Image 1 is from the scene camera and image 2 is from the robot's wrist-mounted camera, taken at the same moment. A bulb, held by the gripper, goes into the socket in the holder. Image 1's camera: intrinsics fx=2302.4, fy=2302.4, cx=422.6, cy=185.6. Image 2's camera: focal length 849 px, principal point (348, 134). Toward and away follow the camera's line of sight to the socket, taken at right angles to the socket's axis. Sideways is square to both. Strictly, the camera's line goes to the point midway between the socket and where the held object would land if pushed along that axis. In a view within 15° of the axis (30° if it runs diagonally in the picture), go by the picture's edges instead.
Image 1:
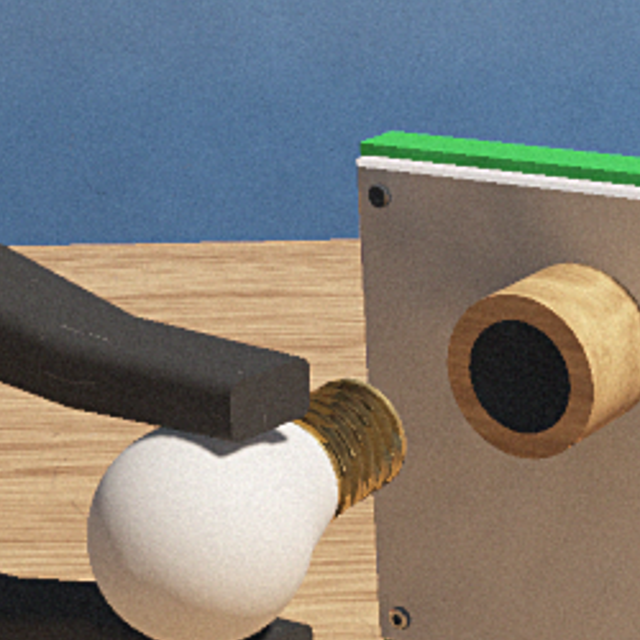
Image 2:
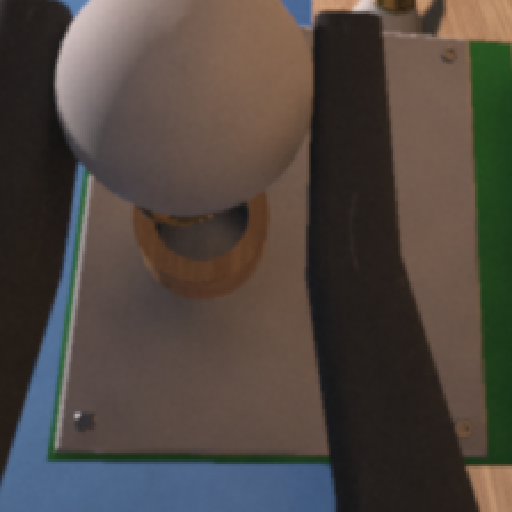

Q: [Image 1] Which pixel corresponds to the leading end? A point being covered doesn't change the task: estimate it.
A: (361, 430)
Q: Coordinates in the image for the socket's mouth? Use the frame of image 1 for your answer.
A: (519, 377)
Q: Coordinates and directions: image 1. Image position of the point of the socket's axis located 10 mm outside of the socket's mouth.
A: (484, 396)
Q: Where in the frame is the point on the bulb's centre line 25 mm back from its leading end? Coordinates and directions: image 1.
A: (251, 500)
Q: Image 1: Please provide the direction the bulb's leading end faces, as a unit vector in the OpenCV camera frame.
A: [0.57, -0.29, 0.77]
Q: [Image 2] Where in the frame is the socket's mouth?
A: (201, 214)
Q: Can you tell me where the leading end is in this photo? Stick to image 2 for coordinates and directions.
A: (179, 176)
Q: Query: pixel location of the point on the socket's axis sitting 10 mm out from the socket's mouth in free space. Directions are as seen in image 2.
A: (200, 200)
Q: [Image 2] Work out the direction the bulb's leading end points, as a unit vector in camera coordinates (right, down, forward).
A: [-0.21, 0.33, 0.92]
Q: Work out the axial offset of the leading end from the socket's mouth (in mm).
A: 36.4
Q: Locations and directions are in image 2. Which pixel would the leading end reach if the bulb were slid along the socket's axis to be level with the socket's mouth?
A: (187, 233)
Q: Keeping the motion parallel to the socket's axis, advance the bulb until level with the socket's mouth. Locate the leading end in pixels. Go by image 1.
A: (496, 358)
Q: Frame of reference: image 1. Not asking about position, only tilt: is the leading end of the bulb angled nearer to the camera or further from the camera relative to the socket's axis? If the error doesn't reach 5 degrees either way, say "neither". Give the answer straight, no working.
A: neither
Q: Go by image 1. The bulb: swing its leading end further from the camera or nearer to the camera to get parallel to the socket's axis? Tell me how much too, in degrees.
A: 3 degrees further
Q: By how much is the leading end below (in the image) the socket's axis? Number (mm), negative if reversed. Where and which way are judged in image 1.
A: -4.1
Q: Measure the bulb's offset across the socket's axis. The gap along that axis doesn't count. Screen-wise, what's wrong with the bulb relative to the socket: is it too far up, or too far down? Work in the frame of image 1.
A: It's too far up on the screen.
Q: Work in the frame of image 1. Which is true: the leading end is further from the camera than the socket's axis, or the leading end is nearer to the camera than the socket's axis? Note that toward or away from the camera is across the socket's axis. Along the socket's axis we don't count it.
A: further
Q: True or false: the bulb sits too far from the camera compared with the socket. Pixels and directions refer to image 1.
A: True
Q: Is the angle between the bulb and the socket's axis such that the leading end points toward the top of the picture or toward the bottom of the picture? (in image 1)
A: up
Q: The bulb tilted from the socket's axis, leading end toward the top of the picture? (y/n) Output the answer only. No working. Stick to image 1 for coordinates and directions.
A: yes
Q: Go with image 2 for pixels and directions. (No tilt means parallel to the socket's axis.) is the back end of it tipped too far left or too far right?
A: right
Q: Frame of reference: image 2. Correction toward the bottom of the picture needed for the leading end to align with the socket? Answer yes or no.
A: no
